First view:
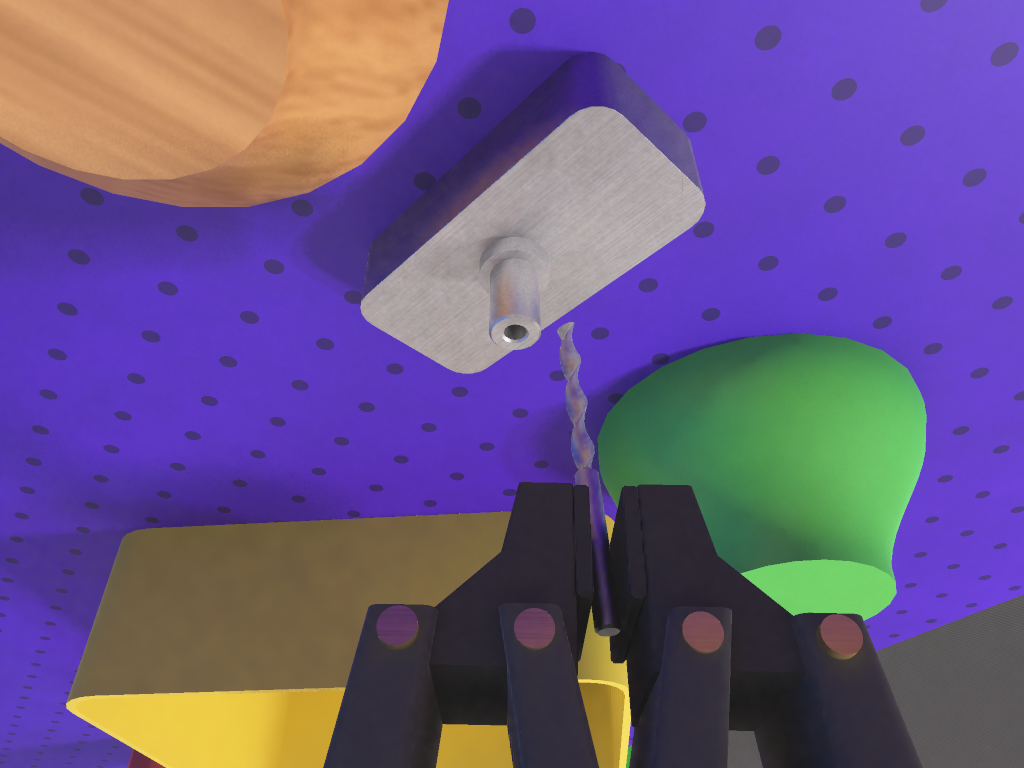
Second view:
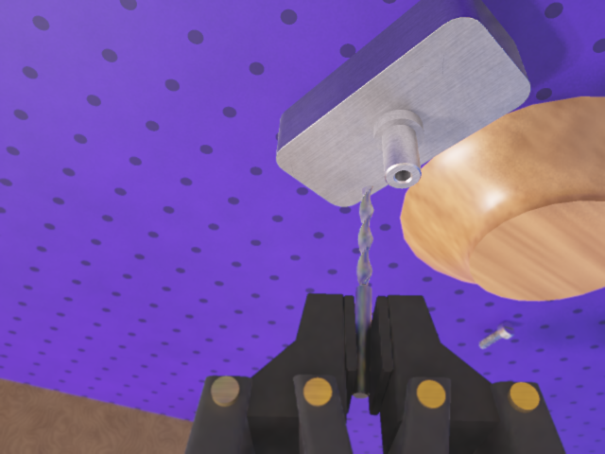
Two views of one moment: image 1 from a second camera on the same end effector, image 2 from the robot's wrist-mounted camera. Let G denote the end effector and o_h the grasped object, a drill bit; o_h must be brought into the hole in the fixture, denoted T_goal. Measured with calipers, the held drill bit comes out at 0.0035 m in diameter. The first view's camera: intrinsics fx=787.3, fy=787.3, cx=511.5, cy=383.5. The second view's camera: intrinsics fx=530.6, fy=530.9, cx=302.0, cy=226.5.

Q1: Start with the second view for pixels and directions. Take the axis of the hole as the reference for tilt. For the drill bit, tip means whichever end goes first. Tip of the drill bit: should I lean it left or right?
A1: Left.
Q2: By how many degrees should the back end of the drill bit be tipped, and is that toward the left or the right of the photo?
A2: 3°, toward the right.
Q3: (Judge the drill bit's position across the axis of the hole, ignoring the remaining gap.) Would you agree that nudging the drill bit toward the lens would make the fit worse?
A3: No
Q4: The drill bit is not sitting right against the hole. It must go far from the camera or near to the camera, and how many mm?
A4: Near to the camera, by 1.6 mm.
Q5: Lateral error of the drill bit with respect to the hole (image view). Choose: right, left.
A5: Left
